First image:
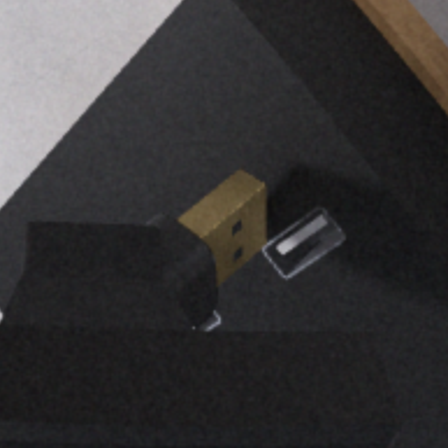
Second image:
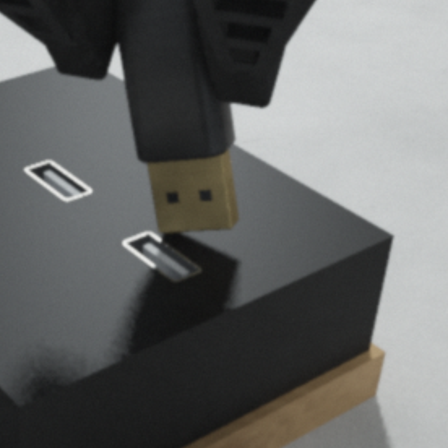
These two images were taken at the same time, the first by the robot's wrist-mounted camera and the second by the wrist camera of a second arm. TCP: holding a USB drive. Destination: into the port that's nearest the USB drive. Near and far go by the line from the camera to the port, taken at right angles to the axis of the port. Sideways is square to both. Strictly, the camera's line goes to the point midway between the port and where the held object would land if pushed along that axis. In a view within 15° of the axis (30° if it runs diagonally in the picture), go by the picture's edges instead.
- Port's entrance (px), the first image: [302, 243]
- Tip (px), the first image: [254, 206]
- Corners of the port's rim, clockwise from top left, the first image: [263, 249], [320, 207], [344, 237], [285, 277]
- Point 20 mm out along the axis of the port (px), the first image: [223, 323]
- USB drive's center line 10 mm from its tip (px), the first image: [201, 251]
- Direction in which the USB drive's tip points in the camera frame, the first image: [0.75, -0.54, 0.38]
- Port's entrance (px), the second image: [161, 256]
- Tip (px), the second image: [198, 227]
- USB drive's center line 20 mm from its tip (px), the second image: [179, 101]
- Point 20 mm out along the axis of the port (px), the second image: [168, 139]
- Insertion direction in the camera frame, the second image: [0.00, 0.83, 0.56]
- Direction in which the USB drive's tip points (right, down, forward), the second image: [0.19, 0.94, 0.30]
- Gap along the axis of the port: 2.1 mm
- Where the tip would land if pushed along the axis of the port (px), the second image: [197, 238]
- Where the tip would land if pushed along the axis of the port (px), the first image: [262, 199]
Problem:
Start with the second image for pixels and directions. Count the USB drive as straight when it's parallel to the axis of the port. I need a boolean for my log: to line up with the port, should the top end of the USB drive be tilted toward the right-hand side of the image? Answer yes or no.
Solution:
yes
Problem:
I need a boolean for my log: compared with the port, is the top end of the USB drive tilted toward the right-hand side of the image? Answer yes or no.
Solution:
no
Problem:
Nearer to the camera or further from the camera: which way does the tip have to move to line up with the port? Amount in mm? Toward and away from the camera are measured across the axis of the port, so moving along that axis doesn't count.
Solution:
Nearer, 5.8 mm
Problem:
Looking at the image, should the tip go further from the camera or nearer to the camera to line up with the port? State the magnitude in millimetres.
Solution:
Nearer, 5.8 mm
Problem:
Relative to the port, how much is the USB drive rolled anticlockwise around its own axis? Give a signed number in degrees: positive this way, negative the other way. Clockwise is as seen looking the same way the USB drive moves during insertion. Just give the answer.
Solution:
+33
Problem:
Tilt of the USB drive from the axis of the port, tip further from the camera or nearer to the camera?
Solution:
Nearer
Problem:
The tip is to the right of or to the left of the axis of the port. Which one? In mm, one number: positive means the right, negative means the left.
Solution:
+5.4
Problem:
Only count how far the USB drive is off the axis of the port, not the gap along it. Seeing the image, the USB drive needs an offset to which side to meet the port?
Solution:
The left
